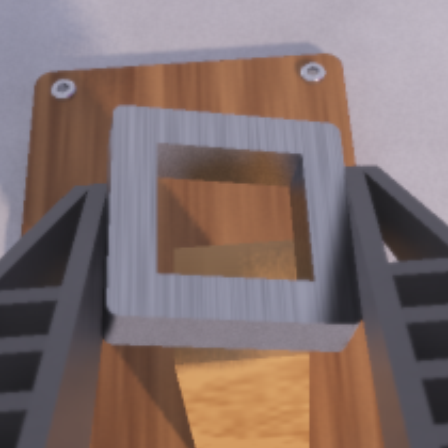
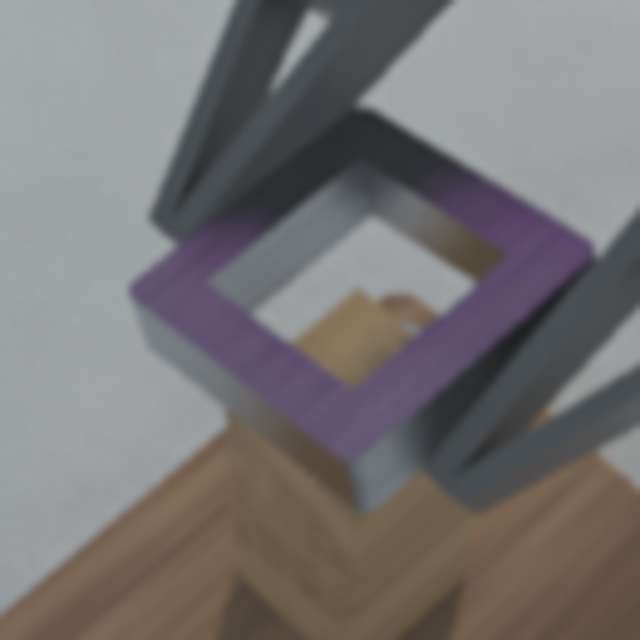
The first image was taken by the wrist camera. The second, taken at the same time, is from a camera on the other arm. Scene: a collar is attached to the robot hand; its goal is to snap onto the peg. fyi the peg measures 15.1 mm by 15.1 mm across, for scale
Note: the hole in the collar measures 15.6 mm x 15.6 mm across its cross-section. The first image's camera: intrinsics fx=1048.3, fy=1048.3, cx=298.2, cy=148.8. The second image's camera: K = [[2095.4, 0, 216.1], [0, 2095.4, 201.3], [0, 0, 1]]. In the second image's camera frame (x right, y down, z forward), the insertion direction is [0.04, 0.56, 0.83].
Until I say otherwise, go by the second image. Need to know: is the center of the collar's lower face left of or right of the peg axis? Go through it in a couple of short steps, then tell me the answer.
Lower end at (370, 324), peg at (357, 400)
Gap along the axis ≈ 13.1 mm
Pushed straight on, it lands at (366, 408)
Its miss has a component of 8.6 px right
Scale that way ≈ 12.64 px/mm
Offset = 8.6 / 12.64 = 0.7 mm
Final answer: Right
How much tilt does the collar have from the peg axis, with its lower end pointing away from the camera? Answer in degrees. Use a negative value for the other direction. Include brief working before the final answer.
If it were straight, the collar would be seen about 31° from end-on
It's seen about 41° from end-on
Its rear end leans 41 - 31 = 10° farther from the camera, so its lower end points closer to the camera
Final answer: -10
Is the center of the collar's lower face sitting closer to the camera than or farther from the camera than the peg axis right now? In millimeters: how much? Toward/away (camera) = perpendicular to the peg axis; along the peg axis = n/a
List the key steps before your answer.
The second image: lower end at (370, 324), peg at (357, 400)
The first image: lower end at (222, 242), peg at (238, 299)
Let g be the gap along the axis, d the offset away from the second image's camera, and s the offset to the right in the second image
s ≈ 0.7 mm
In the second image it looks 5.6 mm out along the axis: 0.48 g + 0.88 d = 5.6
In the first image it looks 6.2 mm out along the axis: 0.47 g - 0.68 d - 0.56 s = 6.2
Solving: g = 13.0 mm, d = -0.7 mm
Final answer: 0.7 mm closer
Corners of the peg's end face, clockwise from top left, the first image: (173, 248), (298, 239), (308, 354), (174, 364)
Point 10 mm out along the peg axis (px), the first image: (233, 256)
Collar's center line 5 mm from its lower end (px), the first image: (231, 216)
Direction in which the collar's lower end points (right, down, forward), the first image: [-0.23, 0.59, 0.77]
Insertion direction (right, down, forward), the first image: [0.01, 0.59, 0.81]
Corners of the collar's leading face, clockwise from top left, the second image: (140, 344), (373, 156), (610, 304), (366, 521)
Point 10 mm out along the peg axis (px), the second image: (360, 337)
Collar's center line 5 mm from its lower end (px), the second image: (359, 280)
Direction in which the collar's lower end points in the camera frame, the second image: [0.21, 0.68, 0.70]
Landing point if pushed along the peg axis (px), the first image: (230, 300)
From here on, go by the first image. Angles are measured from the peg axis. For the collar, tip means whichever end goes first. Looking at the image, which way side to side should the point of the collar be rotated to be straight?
Right
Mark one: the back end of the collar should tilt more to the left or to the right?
left
